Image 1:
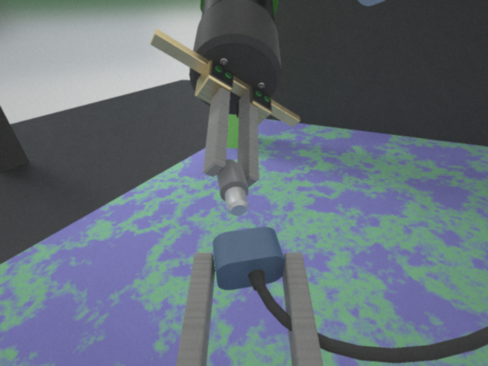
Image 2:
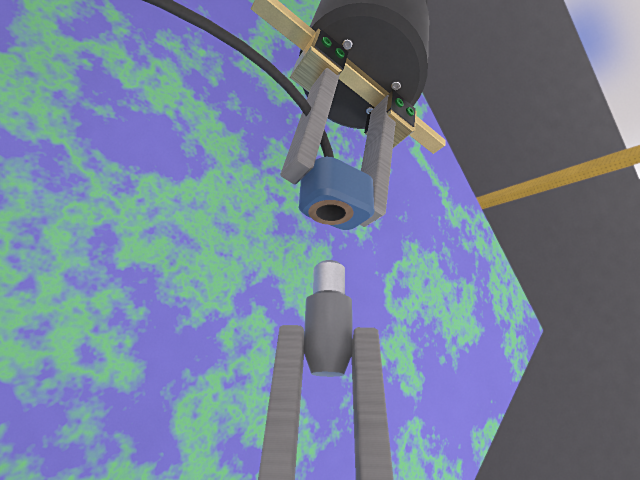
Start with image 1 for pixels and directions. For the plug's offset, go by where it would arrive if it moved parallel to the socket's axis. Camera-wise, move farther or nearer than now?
Nearer
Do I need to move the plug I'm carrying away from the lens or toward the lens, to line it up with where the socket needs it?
I need to move it toward the lens.
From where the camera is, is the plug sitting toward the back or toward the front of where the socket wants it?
back
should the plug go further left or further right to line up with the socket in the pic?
further right
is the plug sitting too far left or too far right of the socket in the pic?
too far left
